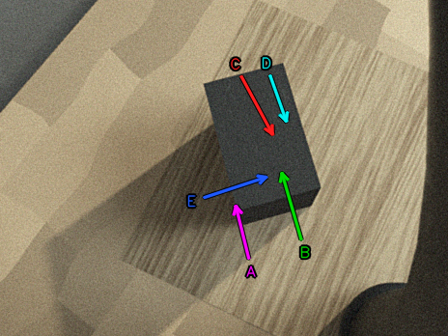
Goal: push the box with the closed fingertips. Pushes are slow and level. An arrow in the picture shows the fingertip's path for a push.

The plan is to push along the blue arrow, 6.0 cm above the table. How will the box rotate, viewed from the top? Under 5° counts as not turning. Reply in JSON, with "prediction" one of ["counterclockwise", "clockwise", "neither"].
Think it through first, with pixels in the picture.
The push goes from (204, 197) to (266, 177).
In the picture, it goes mostly right.
The center of mass is at (262, 150). Projected to the push's height, it's at (261, 143).
The push's line passes below the center of mass.
Pushing right, below the center of mass, turns it counterclockwise.
Answer: {"prediction": "counterclockwise"}
